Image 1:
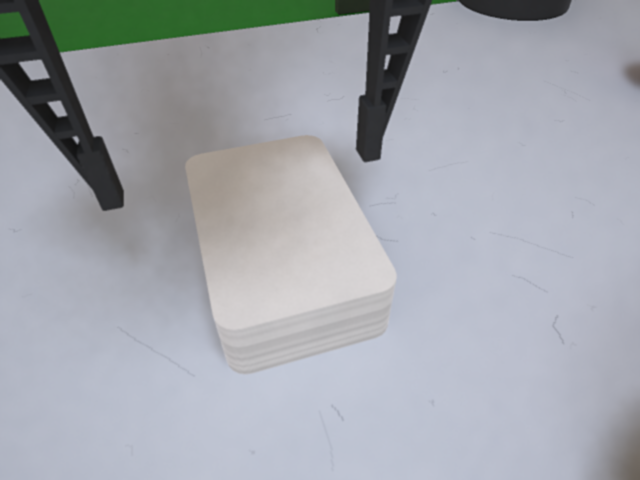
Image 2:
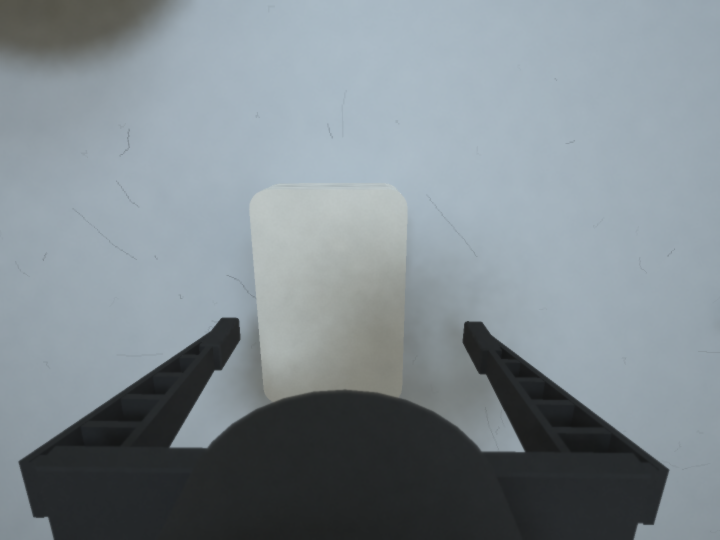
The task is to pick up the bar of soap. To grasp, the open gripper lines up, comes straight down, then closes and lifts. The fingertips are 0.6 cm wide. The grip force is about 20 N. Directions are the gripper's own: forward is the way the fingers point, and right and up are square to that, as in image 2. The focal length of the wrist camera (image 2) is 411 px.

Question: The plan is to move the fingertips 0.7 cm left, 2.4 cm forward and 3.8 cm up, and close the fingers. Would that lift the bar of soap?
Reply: Yes.
